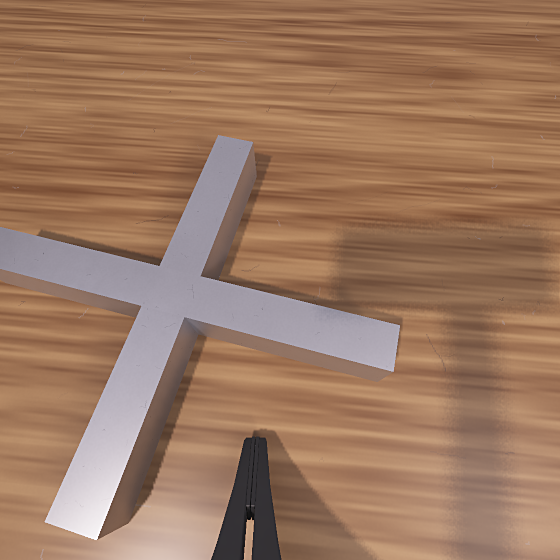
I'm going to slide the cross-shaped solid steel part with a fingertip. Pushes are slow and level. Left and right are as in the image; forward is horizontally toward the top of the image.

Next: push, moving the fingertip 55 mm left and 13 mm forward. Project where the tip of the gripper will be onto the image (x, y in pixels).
[106, 403]

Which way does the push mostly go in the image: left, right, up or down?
left

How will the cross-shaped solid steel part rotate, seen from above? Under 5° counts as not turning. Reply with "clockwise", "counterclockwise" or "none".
clockwise
